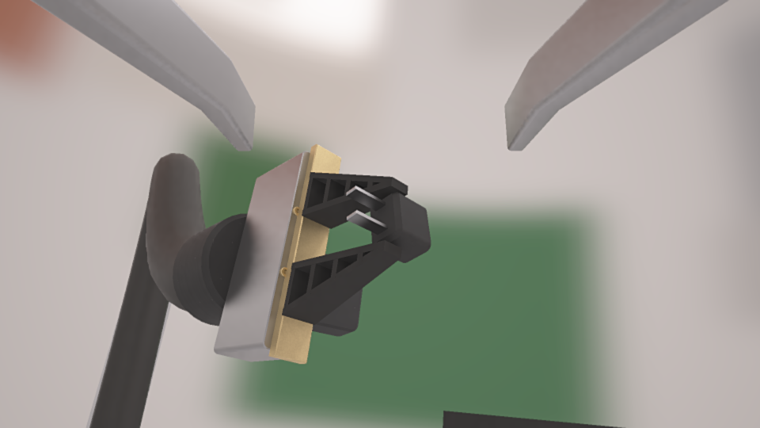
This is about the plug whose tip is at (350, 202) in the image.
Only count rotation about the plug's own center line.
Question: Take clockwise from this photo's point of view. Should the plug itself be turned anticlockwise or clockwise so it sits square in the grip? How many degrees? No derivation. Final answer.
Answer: Clockwise, 14 degrees
